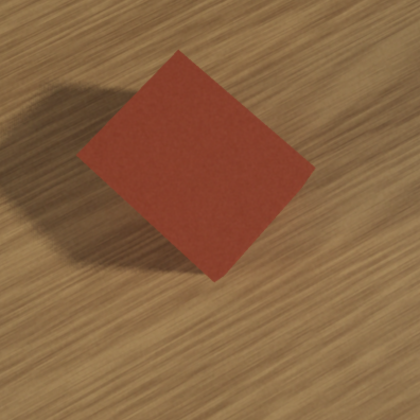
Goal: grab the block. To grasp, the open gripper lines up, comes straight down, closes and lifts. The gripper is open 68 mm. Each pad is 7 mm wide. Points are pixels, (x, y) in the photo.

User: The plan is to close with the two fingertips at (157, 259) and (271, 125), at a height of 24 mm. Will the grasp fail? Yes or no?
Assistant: No
